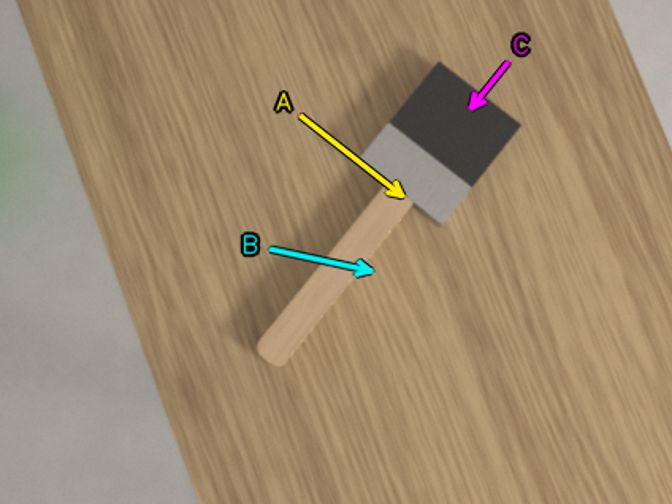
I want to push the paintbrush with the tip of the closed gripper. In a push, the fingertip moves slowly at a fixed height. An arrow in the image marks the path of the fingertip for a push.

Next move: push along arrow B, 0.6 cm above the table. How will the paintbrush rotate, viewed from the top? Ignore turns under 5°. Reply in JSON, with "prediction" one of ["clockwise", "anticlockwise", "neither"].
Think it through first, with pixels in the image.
The push goes from [271, 249] to [370, 270].
In the image, it goes mostly right.
The center of mass is at [400, 192].
The push's line passes below the center of mass.
Pushing right, below the center of mass, turns it counterclockwise.
Answer: {"prediction": "anticlockwise"}
